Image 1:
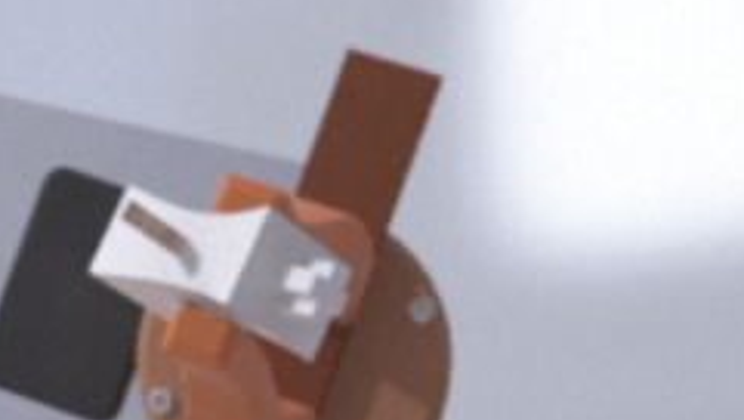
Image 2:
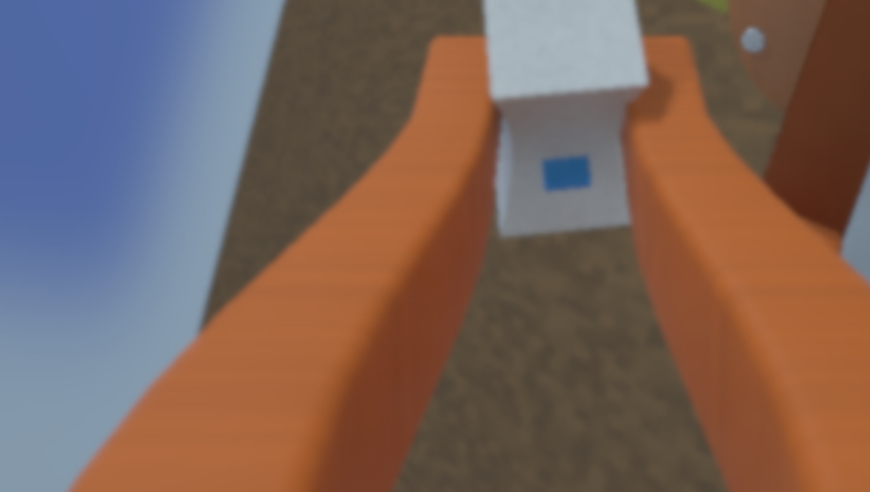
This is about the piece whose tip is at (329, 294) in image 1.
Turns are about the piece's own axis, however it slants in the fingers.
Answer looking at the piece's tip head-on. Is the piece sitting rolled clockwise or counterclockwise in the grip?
Clockwise
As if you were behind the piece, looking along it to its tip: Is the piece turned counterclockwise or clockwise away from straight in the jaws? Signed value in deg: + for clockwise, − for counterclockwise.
-6
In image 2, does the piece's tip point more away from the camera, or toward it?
Away
